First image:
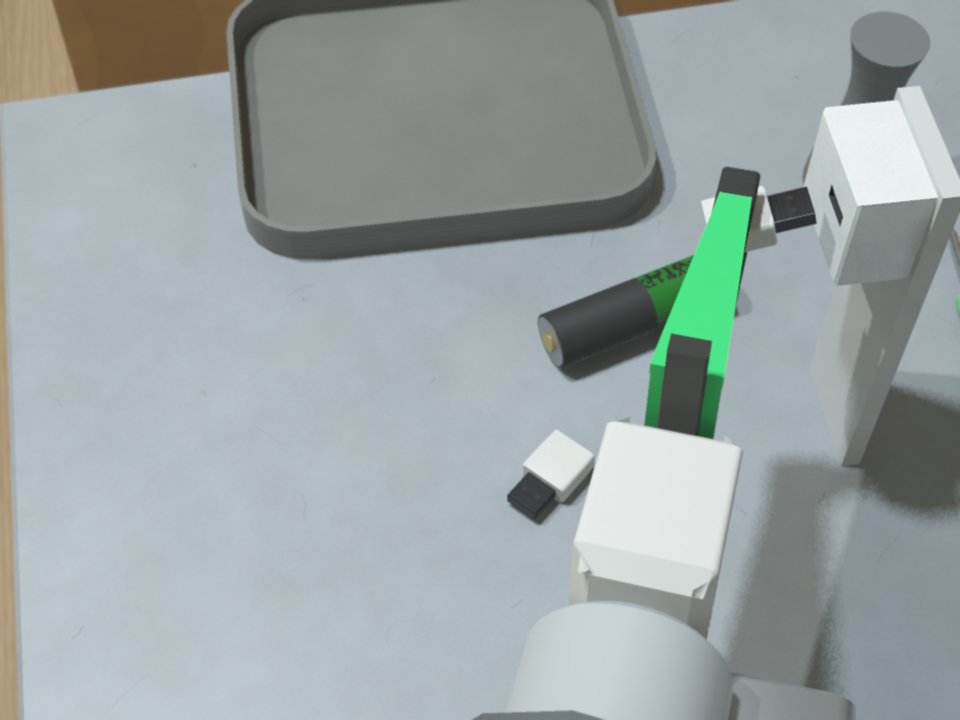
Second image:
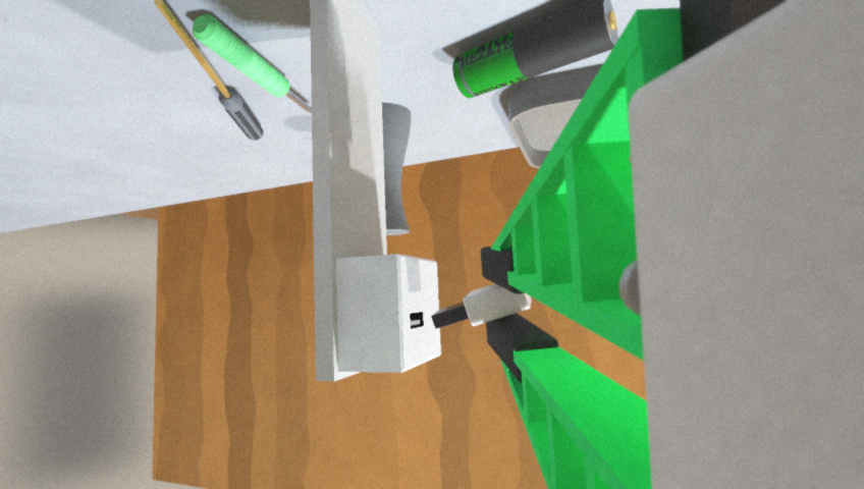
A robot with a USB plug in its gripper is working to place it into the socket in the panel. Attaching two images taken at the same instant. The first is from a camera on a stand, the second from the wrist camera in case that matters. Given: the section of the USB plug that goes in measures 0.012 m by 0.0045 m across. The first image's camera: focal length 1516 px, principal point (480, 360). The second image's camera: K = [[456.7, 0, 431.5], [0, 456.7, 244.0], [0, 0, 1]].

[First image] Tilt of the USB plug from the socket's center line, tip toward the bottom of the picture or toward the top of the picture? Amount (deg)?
up, 8 deg

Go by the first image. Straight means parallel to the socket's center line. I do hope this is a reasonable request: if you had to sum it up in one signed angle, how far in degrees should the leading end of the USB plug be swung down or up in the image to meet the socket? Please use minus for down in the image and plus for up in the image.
-8°

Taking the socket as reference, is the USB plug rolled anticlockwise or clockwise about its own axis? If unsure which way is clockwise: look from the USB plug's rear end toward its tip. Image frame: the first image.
anticlockwise

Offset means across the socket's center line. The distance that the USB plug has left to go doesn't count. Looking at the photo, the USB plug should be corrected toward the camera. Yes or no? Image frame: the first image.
Yes

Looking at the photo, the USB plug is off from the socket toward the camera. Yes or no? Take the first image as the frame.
No

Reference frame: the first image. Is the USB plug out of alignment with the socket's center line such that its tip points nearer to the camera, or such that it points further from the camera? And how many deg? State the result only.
nearer, 13 deg
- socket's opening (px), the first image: (835, 205)
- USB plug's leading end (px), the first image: (812, 204)
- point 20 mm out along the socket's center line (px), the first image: (767, 212)
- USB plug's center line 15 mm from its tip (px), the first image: (760, 217)
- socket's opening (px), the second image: (416, 320)
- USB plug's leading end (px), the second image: (437, 319)
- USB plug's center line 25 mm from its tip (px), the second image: (509, 295)
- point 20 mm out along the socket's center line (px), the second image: (475, 318)
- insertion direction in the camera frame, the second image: [-0.94, 0.08, 0.32]
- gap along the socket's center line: 6.7 mm
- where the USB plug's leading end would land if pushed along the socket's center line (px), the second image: (418, 319)
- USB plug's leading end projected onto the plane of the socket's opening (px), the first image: (834, 202)

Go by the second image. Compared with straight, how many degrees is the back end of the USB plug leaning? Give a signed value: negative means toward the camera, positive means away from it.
+2°

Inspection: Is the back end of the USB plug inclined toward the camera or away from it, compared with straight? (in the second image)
The back end is inclined 2° away from the camera.

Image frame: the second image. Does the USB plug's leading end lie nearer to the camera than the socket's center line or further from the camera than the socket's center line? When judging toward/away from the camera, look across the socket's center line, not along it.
further
